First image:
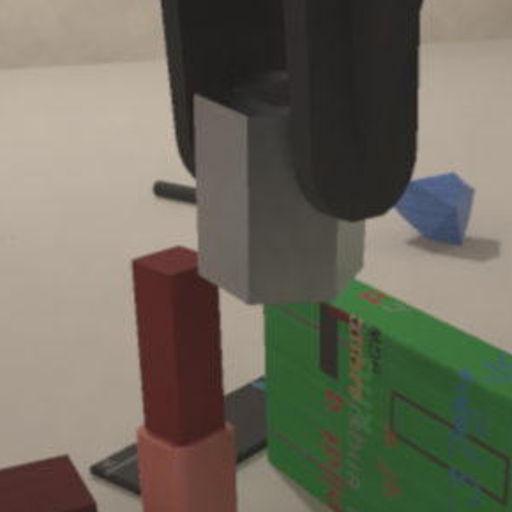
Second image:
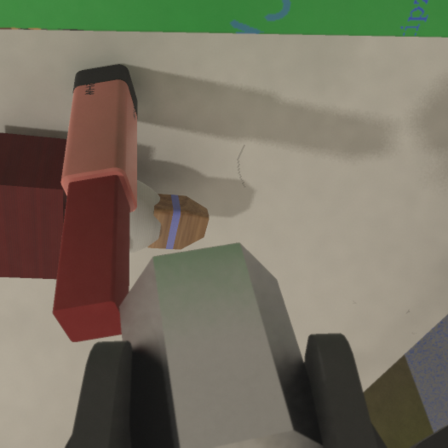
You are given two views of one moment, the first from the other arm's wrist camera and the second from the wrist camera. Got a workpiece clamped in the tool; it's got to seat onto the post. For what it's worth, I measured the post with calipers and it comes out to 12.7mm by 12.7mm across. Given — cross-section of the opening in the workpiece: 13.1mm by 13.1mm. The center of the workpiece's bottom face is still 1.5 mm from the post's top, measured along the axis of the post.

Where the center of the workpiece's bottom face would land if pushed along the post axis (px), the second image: (198, 285)
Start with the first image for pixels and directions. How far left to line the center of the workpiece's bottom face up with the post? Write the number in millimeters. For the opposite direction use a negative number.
21
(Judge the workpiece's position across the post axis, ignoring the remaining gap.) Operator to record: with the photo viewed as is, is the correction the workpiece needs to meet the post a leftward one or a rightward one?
Leftward
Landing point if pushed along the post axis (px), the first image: (281, 279)
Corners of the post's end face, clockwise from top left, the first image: (129, 260), (179, 245), (219, 259), (169, 275)
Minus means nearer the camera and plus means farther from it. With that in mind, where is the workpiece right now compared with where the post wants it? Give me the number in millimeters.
-14 mm
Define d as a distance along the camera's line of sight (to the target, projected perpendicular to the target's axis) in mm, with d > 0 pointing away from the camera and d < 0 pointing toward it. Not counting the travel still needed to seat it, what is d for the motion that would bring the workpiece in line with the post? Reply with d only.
14
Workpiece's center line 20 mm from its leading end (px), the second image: (219, 386)
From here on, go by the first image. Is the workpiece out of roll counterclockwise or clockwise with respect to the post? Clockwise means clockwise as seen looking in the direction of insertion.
Clockwise
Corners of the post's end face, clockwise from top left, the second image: (50, 311), (113, 300), (129, 333), (71, 342)
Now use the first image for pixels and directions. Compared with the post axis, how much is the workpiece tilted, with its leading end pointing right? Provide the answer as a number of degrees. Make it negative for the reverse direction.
-2
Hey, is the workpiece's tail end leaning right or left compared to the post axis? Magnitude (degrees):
2° right
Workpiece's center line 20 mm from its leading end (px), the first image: (283, 171)
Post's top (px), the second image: (91, 322)
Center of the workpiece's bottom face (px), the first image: (281, 272)
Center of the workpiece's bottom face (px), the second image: (199, 291)
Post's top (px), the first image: (174, 259)
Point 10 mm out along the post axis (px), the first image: (171, 211)
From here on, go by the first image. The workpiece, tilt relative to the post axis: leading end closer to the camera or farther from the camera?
Farther
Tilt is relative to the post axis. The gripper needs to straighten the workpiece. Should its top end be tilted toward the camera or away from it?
away
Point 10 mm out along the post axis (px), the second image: (89, 366)
